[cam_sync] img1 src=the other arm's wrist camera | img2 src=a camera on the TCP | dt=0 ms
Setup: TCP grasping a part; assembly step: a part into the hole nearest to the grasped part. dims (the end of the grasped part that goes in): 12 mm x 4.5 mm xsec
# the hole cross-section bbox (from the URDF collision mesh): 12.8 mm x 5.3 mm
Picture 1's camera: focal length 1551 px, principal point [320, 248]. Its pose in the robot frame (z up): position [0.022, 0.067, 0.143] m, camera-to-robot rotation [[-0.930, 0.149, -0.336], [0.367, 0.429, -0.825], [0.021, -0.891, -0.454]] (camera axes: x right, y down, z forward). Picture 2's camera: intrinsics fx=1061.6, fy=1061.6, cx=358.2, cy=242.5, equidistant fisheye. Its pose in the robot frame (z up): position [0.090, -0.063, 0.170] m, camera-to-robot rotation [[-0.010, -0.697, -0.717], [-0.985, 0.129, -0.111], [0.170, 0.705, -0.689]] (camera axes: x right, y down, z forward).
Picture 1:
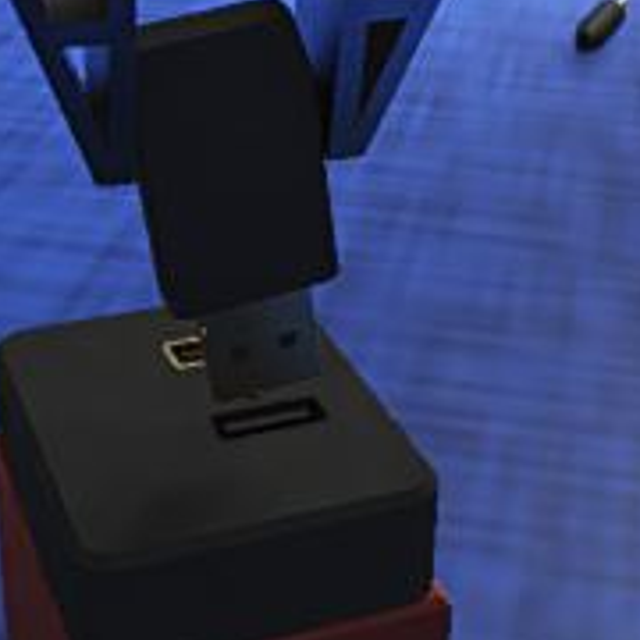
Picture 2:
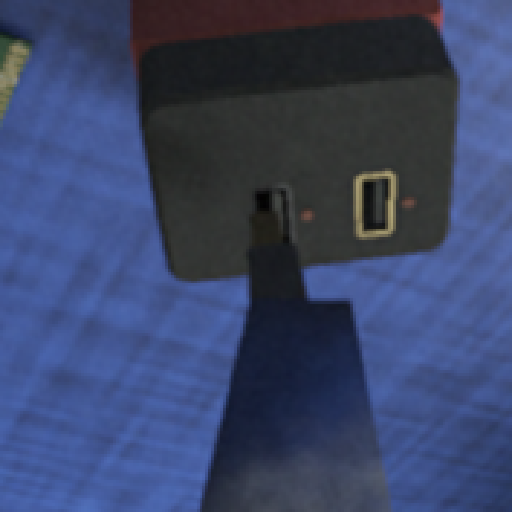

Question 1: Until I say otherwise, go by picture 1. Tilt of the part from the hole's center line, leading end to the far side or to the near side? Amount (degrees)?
3° to the far side
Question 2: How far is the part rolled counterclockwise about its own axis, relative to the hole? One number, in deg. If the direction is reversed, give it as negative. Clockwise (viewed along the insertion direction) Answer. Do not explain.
-4
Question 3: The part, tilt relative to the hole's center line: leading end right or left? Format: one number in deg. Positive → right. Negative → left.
8
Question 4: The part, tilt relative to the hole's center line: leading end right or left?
right
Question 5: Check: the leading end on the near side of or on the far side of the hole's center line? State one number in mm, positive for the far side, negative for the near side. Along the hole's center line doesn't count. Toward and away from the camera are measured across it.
-2
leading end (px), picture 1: [265, 379]
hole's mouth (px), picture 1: [269, 418]
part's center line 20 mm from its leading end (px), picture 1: [238, 218]
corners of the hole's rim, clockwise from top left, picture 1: [207, 416], [314, 395], [331, 419], [222, 441]
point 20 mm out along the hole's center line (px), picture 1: [270, 258]
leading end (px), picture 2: [264, 243]
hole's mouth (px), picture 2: [273, 218]
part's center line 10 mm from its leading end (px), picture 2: [271, 283]
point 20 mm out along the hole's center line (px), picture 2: [289, 311]
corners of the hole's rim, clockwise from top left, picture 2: [254, 191], [287, 187], [292, 243], [260, 248]
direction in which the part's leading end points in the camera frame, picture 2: [-0.17, -0.59, 0.79]
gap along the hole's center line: 7 mm
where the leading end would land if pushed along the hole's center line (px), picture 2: [260, 214]
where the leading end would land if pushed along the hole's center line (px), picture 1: [265, 430]
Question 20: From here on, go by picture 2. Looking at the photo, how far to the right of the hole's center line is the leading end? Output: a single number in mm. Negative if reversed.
-2
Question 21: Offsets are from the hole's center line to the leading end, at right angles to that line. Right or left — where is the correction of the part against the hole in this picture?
Right
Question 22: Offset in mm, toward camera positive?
1 mm
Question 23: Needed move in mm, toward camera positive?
-1 mm
